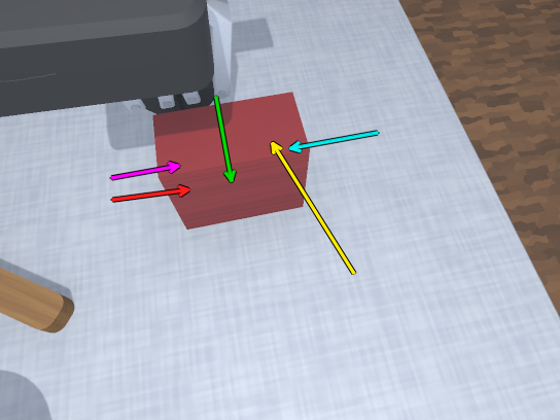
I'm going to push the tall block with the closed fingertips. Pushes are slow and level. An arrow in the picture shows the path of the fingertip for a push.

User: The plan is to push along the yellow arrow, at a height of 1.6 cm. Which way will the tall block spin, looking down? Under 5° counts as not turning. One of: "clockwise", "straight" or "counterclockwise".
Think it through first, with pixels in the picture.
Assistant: The push goes from (353, 272) to (272, 143).
In the picture, it goes mostly up.
The center of mass is at (235, 165). Projected to the push's height, it's at (238, 179).
The push's line passes right of the center of mass.
Pushing up, right of the center of mass, turns it counterclockwise.
Answer: counterclockwise
